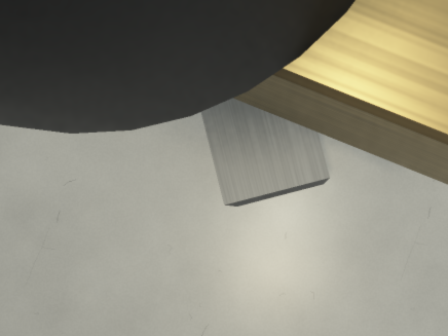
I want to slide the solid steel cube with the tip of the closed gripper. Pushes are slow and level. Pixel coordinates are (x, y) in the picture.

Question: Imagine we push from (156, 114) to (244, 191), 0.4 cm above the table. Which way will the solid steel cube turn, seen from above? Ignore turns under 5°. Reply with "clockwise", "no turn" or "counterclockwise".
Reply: counterclockwise
